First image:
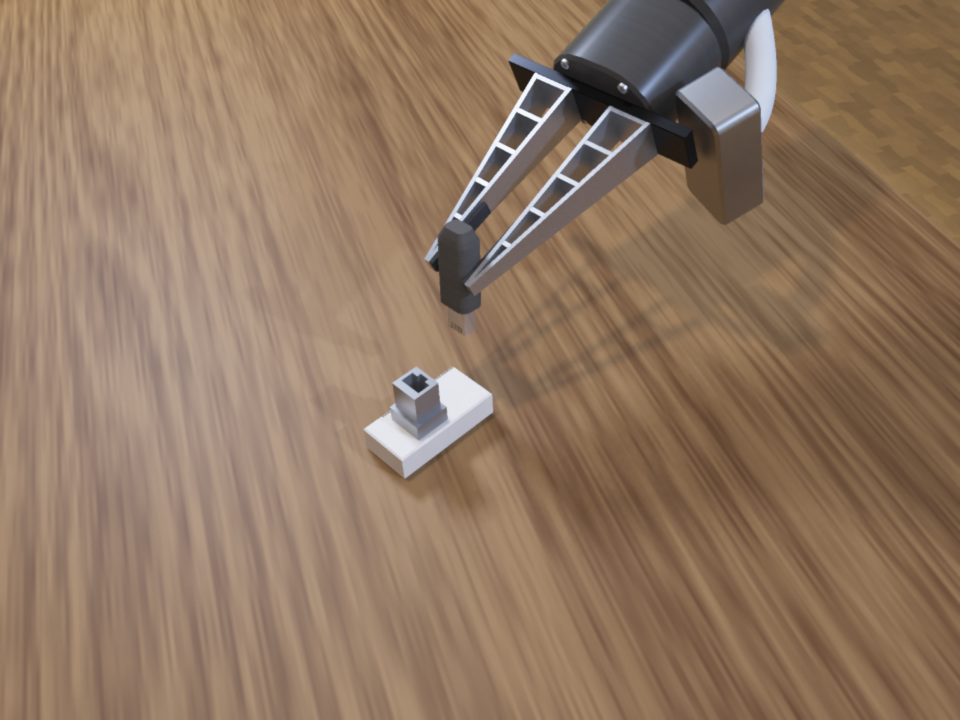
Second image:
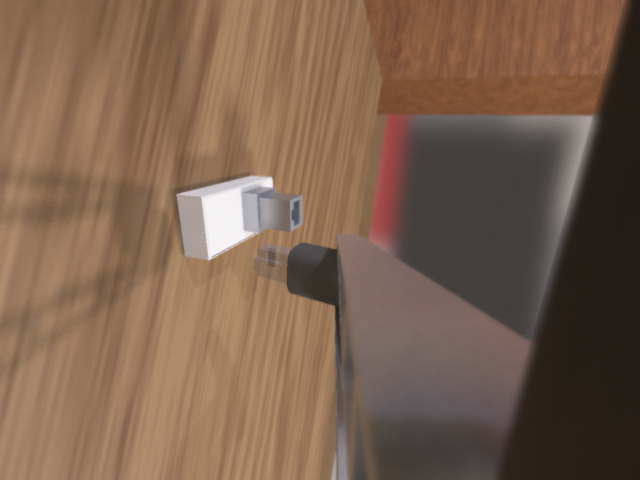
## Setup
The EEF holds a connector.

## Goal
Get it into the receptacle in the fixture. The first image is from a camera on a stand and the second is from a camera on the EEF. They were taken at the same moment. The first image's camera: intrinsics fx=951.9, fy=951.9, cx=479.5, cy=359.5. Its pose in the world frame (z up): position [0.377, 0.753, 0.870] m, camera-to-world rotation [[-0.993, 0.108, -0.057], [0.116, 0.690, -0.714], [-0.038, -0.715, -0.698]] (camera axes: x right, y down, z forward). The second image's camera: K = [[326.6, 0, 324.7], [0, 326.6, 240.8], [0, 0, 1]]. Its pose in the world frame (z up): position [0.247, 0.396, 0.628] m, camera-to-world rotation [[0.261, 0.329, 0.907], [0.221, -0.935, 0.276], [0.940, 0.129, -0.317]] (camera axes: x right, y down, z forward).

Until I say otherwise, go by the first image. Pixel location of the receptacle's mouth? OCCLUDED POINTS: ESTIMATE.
(415,382)
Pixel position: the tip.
(461,328)
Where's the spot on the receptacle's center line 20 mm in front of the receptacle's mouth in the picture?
(411,351)
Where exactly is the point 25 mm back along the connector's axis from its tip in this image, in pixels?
(460,285)
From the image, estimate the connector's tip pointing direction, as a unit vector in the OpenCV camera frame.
[0.01, 0.77, 0.64]
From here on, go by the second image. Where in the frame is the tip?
(262,259)
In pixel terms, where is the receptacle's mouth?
(296,212)
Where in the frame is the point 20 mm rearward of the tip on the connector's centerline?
(307,270)
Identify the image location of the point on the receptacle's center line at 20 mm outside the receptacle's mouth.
(335,217)
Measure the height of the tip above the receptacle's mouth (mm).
2.4 mm
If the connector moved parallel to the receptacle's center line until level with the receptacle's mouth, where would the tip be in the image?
(256,258)
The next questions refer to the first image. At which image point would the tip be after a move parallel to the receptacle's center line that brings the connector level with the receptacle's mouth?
(461,332)
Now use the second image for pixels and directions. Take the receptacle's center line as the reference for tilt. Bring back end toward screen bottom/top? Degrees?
Toward screen top, 4°
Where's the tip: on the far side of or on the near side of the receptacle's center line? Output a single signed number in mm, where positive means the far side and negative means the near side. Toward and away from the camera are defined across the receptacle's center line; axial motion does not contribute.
-32.2
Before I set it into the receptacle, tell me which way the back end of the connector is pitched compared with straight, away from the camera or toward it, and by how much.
Toward the camera by 3°
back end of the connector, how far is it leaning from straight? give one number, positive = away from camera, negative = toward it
-3°
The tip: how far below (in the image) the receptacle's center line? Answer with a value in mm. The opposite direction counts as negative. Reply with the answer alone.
+21.8
